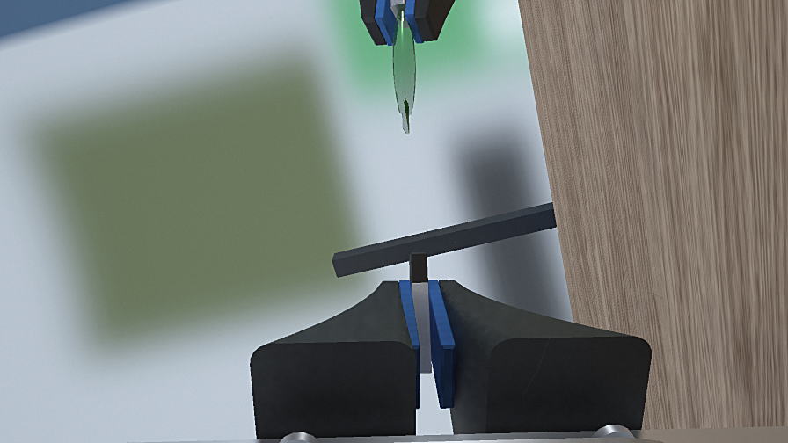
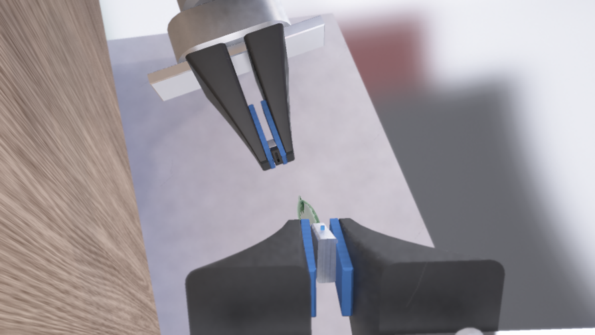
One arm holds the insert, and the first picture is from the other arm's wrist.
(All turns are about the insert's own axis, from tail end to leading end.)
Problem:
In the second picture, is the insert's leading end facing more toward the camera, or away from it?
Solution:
away

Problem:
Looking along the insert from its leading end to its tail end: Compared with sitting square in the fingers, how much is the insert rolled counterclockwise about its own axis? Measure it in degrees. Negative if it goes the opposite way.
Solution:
2
